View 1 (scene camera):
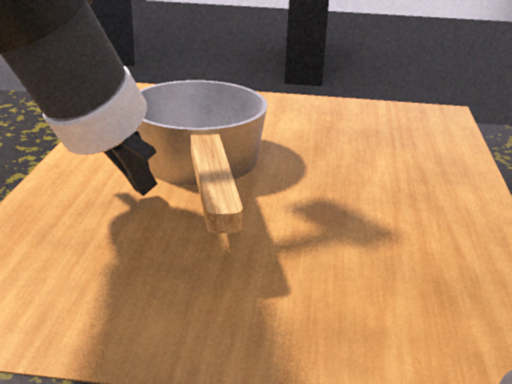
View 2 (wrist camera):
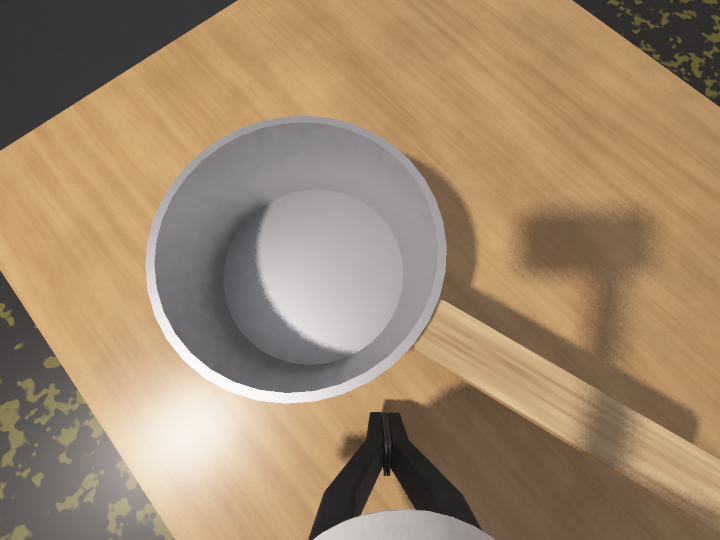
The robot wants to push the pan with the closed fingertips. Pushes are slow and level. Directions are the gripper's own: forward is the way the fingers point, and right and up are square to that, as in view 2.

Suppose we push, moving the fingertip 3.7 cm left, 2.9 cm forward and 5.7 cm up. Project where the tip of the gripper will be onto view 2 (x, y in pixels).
(314, 292)

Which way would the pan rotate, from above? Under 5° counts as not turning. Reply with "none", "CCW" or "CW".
CW

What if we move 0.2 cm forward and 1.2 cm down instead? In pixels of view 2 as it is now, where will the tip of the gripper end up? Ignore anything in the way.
(384, 445)

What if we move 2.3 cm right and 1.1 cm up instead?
(434, 407)

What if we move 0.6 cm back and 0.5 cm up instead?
(385, 427)
